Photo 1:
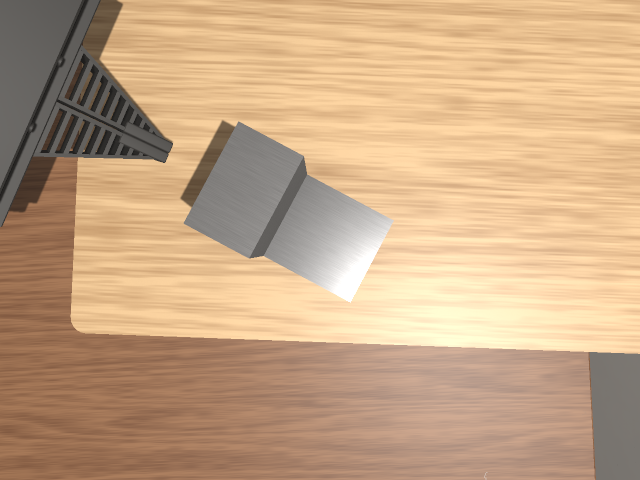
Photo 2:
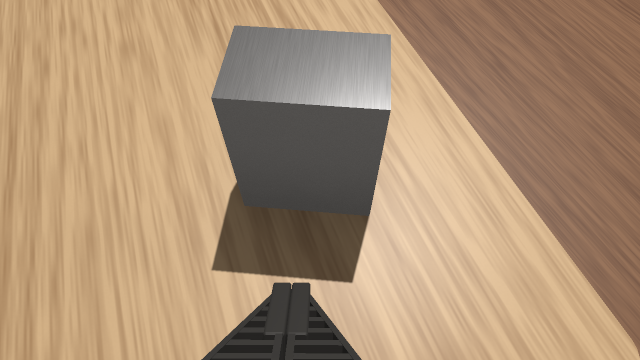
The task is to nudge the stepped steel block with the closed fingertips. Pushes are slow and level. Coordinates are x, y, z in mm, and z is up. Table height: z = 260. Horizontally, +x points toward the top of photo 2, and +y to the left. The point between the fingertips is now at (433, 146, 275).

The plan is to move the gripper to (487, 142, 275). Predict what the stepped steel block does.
It slides along with almost no turn.
